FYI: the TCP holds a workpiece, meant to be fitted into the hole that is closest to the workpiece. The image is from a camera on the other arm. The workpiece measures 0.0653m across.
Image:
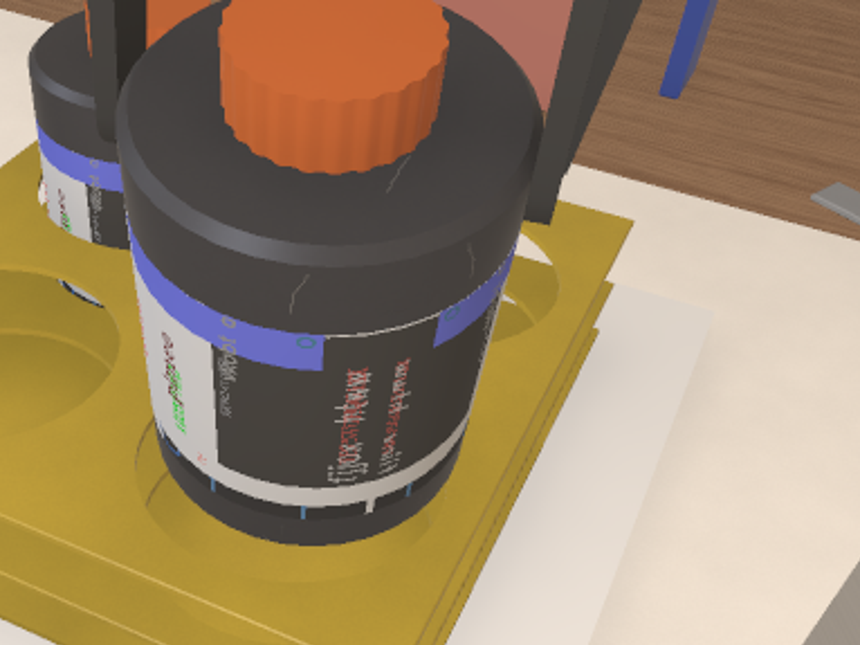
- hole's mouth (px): [291, 461]
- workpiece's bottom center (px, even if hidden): [308, 420]
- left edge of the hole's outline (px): [136, 450]
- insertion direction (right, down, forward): [-0.02, 0.66, 0.75]
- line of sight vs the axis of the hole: 46°
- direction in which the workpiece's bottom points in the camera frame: [0.01, 0.52, 0.86]
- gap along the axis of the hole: 13.5 mm
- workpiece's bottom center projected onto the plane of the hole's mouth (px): [305, 465]
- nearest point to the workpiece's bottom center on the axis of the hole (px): [294, 416]
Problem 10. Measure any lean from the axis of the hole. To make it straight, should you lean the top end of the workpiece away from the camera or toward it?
away
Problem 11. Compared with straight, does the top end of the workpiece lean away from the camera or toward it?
toward
